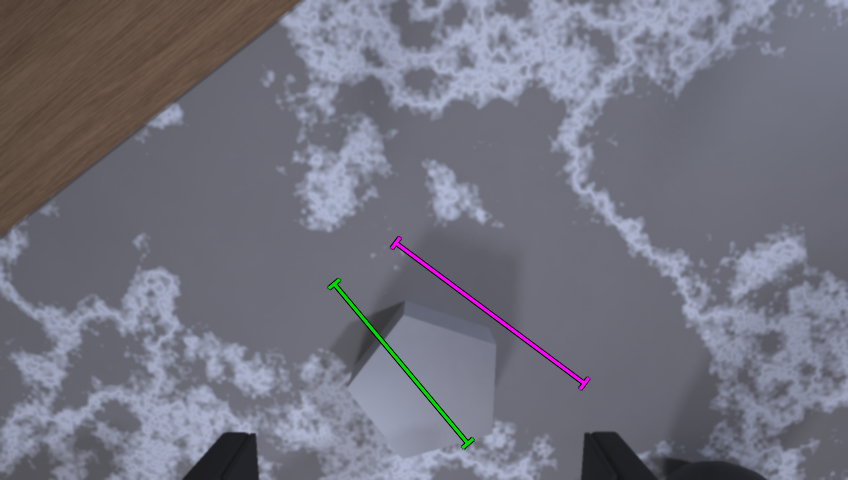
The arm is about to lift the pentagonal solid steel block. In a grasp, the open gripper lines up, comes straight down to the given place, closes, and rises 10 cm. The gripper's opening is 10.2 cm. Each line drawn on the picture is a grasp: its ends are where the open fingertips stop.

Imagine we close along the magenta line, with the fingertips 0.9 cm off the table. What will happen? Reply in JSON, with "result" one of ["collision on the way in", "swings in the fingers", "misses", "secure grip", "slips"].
{"result": "slips"}
